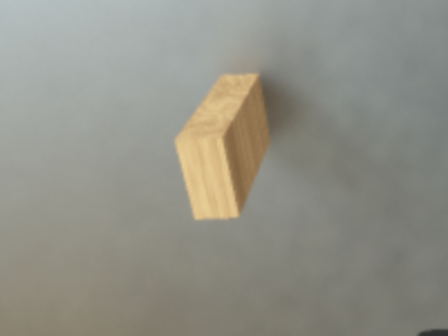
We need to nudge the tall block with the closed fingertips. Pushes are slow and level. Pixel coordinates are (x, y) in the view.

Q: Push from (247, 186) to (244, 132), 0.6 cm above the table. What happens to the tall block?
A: It slides along with almost no turn.
